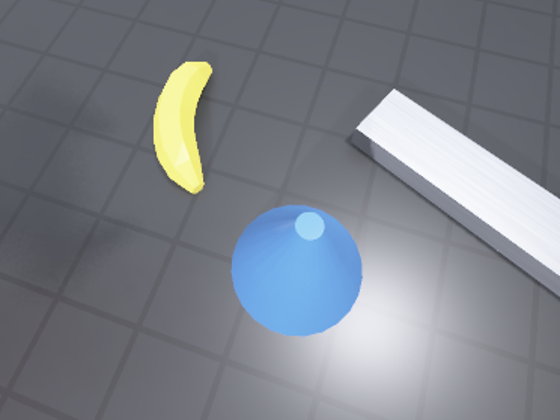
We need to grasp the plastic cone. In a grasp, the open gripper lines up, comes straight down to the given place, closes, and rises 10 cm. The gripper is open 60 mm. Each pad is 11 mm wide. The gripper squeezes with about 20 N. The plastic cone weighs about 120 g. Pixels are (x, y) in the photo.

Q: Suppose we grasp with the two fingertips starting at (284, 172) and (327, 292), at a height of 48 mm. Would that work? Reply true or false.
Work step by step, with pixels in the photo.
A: Way in: clear.
The fingers overlap it by 32 mm from their tips.
Width at the pads: 35 mm
Once gripped, the pads press on it about 20° from head-on.
Weight: about 120 g
Center of mass: (299, 257), 3 mm horizontally from the middle of where it's gripped
The pads can hold that.
Answer: true
